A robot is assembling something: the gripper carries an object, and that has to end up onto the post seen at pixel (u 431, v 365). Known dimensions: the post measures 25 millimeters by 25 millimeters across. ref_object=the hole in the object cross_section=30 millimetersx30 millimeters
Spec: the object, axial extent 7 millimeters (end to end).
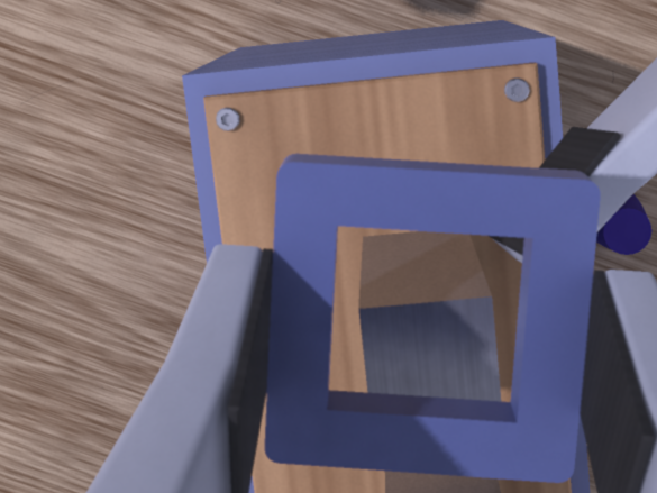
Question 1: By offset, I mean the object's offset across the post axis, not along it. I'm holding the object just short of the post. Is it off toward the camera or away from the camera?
It's off toward the camera.
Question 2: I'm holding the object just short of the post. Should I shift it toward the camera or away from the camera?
I should shift it away from the camera.
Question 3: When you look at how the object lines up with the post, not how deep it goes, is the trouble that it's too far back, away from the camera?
No
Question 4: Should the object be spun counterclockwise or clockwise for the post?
Counterclockwise
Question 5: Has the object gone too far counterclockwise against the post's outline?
No
